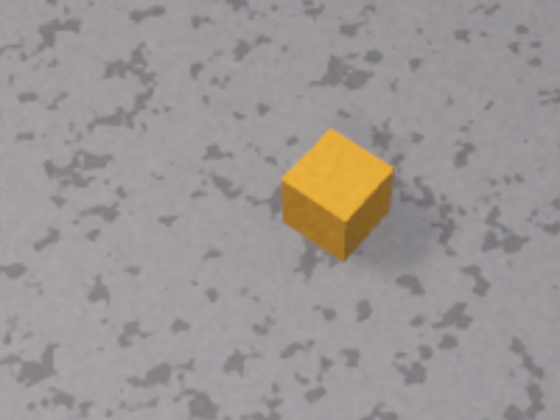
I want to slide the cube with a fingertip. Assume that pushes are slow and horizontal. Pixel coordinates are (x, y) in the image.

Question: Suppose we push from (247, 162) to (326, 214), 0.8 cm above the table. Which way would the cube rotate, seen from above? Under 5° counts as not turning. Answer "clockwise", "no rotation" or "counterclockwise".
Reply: counterclockwise
